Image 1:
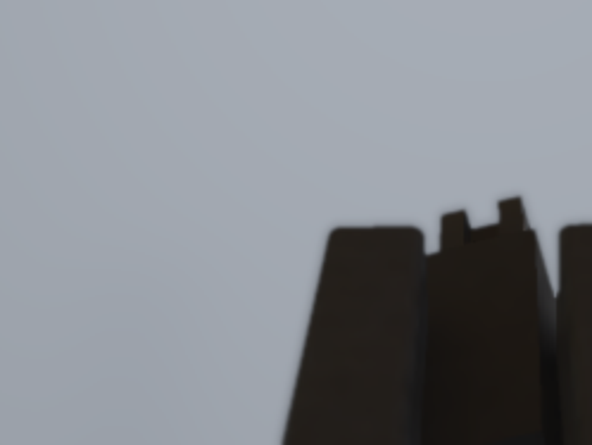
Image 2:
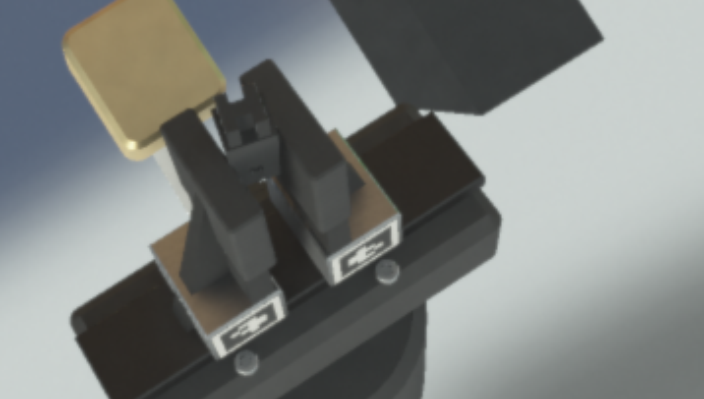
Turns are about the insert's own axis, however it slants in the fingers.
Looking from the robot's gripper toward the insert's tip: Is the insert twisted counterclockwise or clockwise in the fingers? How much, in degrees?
14 deg counterclockwise

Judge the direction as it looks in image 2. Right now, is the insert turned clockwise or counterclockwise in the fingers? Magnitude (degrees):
14 deg clockwise

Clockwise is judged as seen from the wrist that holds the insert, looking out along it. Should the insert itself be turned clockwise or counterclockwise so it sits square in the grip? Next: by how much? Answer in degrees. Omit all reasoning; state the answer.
14 deg clockwise

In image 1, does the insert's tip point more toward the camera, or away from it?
away
